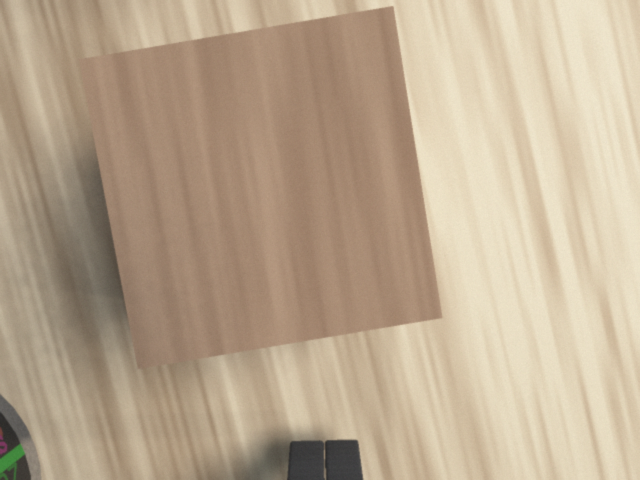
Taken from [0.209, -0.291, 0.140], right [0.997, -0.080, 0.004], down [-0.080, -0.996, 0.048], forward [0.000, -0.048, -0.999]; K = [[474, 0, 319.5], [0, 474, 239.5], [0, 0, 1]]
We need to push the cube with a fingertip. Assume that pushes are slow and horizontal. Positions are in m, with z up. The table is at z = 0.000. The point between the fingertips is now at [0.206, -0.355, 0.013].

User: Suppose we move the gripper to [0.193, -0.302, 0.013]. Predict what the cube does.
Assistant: It slides, and turns clockwise by about 10° (seen from above).
